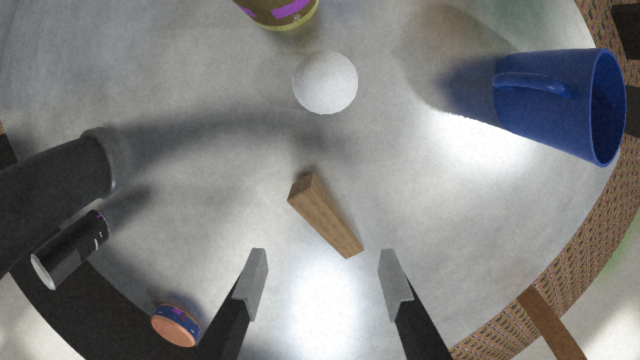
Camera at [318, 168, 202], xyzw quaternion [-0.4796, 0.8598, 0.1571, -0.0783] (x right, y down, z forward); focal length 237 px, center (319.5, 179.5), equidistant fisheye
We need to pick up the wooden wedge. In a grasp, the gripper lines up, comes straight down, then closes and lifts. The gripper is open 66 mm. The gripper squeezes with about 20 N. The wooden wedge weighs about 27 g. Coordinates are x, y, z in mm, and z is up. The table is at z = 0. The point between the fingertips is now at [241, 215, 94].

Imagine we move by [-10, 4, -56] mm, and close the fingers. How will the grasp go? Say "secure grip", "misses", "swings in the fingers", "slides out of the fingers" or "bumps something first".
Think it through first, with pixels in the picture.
Open fingertips: [285, 226] and [366, 226]
Their height above the table: 39 mm
Way in: clear.
Between the pads: nothing. They close 8 mm short of it.
Answer: misses

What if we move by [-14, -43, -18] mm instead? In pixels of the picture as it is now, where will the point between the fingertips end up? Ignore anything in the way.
[391, 229]

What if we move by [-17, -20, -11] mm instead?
[364, 255]

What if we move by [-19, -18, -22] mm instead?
[360, 248]
